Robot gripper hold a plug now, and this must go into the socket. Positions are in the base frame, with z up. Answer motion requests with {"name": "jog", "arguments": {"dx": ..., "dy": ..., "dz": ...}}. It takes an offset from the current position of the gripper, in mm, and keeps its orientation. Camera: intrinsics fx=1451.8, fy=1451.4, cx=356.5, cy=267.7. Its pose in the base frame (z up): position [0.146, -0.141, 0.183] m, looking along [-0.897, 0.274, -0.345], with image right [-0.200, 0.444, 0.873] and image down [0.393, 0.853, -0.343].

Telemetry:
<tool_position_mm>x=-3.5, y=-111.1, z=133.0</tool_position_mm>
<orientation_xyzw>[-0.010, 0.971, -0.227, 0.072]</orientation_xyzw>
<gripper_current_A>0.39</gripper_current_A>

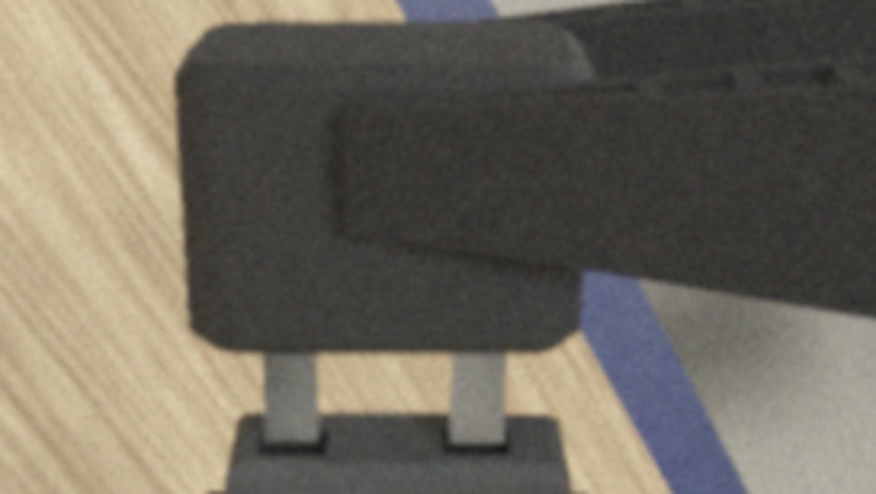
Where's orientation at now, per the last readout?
[-0.010, 0.971, -0.227, 0.072]
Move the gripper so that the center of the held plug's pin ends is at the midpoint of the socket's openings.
{"name": "jog", "arguments": {"dx": 0.1, "dy": 0.6, "dz": -0.3}}
